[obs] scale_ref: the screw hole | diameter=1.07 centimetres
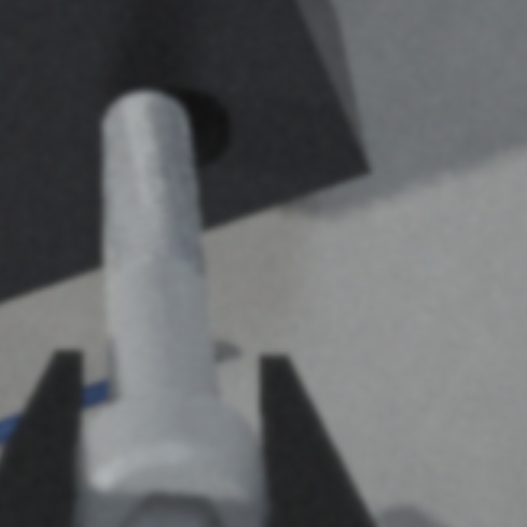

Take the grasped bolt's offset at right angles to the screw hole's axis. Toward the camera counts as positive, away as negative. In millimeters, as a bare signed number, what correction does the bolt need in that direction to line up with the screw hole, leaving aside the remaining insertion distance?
-1
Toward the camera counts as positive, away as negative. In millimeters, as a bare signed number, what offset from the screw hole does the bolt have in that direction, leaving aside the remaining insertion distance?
1
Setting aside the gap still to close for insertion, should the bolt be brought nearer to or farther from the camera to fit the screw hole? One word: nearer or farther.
farther
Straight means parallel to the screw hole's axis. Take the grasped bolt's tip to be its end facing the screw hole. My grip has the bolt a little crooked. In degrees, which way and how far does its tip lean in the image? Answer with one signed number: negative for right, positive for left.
3°
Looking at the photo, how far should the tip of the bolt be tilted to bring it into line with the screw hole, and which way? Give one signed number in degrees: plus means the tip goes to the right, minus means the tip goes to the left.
3°
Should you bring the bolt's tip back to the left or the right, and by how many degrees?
The right, 3°
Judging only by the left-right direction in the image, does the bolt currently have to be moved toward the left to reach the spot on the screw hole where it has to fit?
No
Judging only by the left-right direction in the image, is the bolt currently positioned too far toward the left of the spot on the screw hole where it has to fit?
Yes
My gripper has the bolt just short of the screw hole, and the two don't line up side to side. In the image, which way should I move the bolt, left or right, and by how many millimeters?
Right, 5 mm
